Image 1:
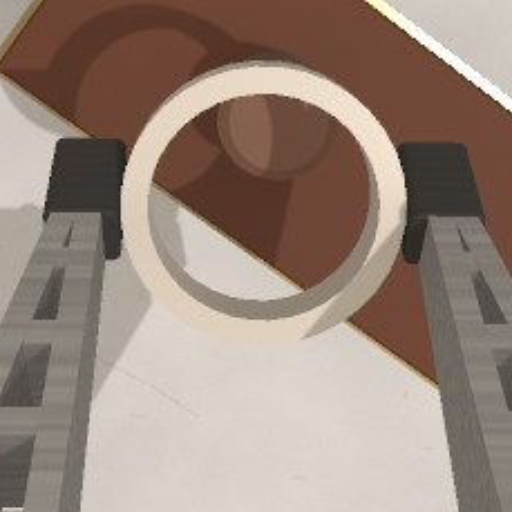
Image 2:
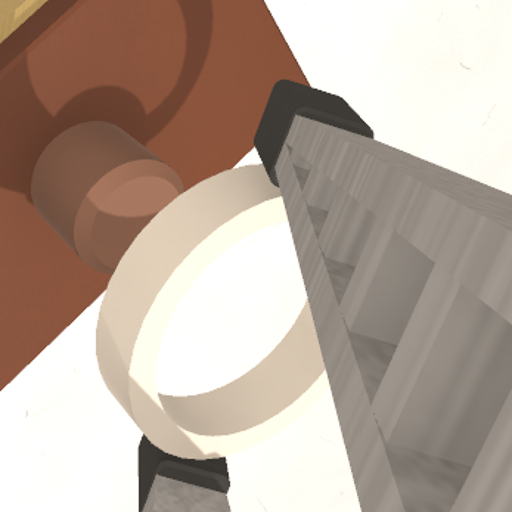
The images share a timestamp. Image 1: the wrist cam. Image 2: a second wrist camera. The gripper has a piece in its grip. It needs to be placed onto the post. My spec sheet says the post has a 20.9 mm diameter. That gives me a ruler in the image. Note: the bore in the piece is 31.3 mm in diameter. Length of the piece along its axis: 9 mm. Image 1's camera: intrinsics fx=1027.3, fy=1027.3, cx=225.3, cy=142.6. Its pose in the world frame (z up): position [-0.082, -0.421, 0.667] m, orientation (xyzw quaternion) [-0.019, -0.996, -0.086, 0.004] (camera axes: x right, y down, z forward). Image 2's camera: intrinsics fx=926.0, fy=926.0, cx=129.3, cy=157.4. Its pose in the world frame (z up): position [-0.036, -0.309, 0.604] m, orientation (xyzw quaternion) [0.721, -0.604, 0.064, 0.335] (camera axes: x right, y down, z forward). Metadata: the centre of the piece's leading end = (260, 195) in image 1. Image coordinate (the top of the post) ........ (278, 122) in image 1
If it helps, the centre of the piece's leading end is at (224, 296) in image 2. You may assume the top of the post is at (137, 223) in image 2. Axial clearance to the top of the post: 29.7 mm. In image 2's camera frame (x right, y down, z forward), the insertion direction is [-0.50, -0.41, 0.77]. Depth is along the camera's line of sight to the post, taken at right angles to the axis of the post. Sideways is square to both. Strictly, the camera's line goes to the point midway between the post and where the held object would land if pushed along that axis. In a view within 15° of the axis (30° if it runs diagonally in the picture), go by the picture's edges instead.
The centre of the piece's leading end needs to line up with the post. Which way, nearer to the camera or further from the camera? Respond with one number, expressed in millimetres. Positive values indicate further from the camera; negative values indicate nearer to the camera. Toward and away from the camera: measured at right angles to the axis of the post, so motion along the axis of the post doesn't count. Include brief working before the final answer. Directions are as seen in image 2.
Leading end at (224, 296), post at (137, 223)
Gap along the axis ≈ 29.7 mm
Pushed straight on, it lands at (114, 197)
Its miss has a component of 34.5 px nearer to the camera
Scale that way ≈ 4.71 px/mm
Offset = 34.5 / 4.71 = 7.3 mm
So: 7.3
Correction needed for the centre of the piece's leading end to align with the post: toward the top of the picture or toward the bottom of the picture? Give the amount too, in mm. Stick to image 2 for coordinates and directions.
0.7 mm down
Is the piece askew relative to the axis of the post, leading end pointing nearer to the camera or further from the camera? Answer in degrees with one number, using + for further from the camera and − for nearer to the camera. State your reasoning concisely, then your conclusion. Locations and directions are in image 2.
If it were straight, the piece would be seen about 50° from end-on
It's seen about 50° from end-on
Its back end leans 50 - 50 = 0°
So: 0
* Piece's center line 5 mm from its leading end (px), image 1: (262, 203)
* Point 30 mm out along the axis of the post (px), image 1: (291, 154)
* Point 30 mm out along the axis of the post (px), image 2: (248, 325)
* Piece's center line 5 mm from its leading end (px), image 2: (246, 316)
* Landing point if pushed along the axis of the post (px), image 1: (253, 156)
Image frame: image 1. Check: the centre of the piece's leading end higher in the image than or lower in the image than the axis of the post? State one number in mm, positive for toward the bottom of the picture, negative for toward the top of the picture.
6.0
